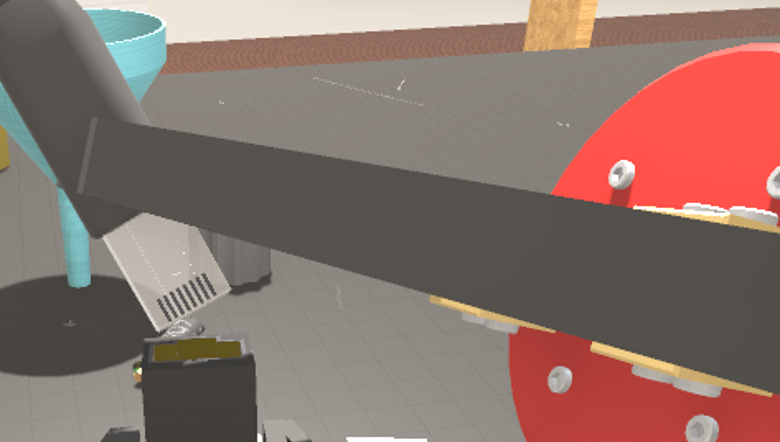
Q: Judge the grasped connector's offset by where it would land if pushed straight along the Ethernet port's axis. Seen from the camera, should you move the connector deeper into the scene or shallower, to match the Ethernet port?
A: Shallower

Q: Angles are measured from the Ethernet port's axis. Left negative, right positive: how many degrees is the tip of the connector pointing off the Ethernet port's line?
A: 27°

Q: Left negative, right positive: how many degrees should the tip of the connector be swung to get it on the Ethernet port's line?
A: -27°

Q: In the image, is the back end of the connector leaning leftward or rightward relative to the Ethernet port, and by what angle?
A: Leftward, 27°

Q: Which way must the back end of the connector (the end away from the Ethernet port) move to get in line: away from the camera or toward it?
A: Toward it

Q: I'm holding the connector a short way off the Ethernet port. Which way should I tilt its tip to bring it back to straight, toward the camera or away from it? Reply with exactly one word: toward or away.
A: away

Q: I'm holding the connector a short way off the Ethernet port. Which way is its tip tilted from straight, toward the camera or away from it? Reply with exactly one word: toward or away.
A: toward
